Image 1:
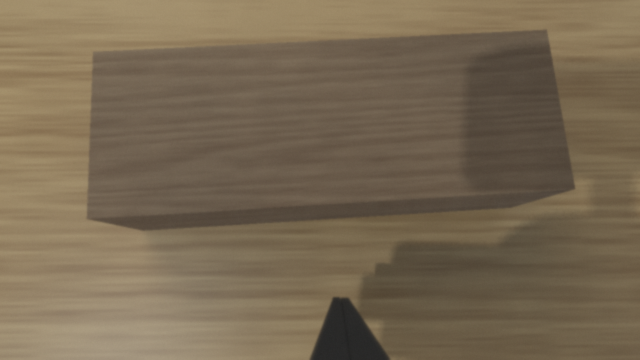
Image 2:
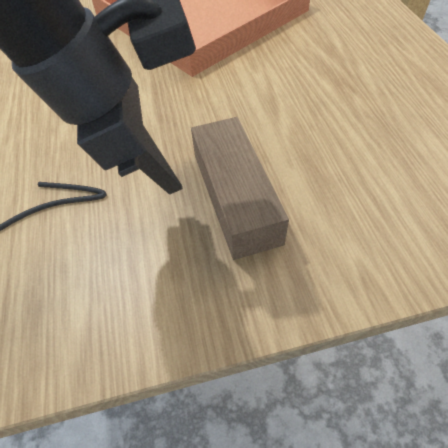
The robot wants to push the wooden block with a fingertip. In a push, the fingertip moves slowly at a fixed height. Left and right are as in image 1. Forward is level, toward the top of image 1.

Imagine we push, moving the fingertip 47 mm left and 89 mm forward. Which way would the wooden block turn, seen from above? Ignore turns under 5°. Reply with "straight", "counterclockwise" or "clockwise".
clockwise

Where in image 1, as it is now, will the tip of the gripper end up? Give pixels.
(208, 65)

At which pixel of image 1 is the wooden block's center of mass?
(326, 139)

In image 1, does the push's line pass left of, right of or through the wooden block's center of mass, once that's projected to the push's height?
Left of it
